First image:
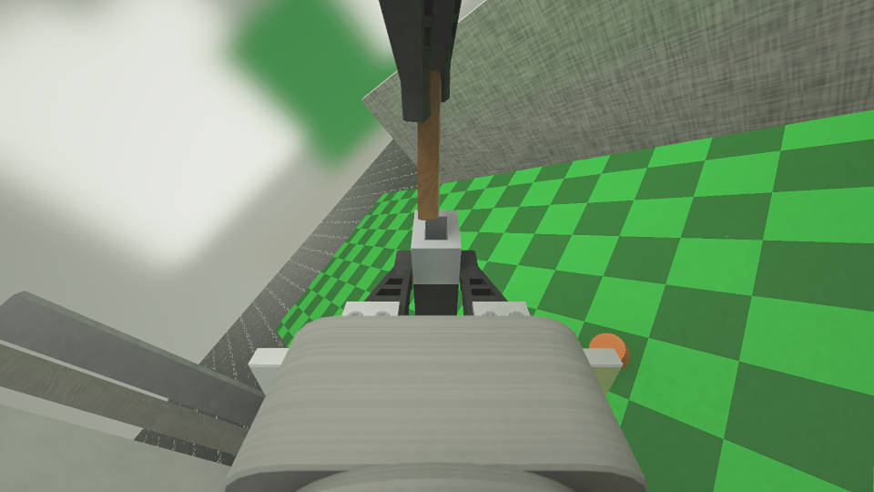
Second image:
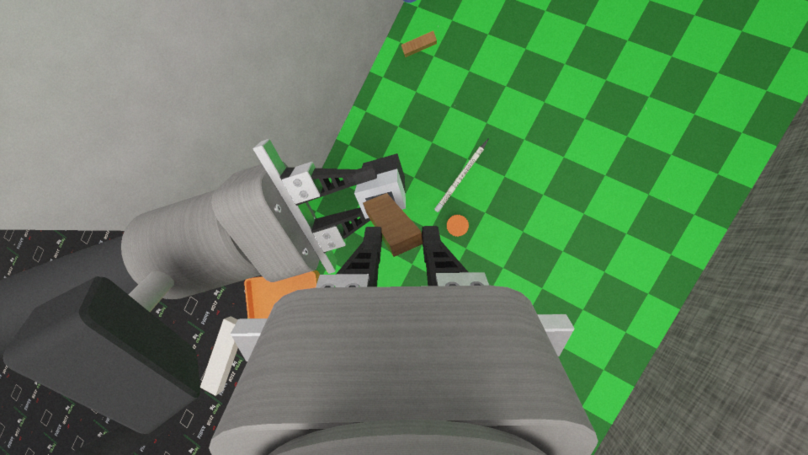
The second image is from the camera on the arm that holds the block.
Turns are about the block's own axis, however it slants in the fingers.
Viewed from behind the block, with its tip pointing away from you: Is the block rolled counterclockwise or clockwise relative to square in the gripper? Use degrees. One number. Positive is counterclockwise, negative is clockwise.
14
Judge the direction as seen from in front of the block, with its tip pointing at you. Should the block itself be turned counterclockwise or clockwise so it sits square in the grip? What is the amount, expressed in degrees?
14° counterclockwise
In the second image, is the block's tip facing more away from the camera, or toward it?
Away
